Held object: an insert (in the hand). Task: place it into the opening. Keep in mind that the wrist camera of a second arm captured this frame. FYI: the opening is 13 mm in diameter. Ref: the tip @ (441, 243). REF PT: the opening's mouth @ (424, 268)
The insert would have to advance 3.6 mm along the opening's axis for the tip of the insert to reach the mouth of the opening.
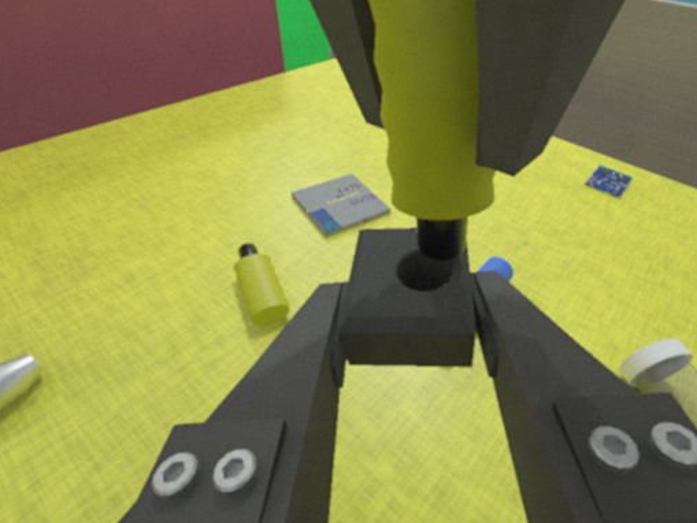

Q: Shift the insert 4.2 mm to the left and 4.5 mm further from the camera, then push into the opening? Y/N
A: No. That move goes the wrong way. Move the insert 4.2 mm to the left and 4.5 mm nearer to the camera. Then push it straight in.
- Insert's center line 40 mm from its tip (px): (443, 58)
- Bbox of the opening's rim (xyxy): [396, 249, 452, 289]
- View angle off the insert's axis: 46°
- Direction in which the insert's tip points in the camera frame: [0.08, 0.68, 0.73]
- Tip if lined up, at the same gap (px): (423, 257)
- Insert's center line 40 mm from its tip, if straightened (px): (440, 55)
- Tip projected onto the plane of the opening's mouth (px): (441, 255)
